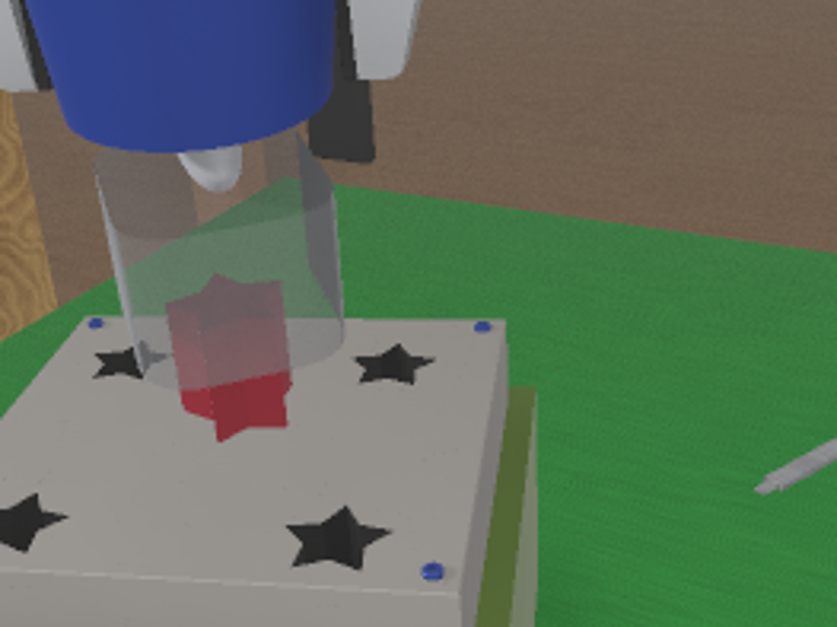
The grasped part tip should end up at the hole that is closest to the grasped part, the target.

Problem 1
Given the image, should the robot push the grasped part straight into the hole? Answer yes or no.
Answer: No. Swing the grasped part's rear end 5° further from the camera, pivoting on its tip. Turn it 27° clockwise, as seen from its rear end. Shift the grasped part 14.3 mm to the right and 6.4 mm nearer to the camera. Then slide it straight in.
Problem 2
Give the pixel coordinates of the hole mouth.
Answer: (335, 539)
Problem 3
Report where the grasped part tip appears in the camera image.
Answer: (242, 410)
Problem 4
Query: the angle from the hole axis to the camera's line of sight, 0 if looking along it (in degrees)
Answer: 54°
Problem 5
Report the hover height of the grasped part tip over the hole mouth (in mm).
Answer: 27.6 mm
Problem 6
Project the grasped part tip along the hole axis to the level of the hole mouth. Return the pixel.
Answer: (260, 530)
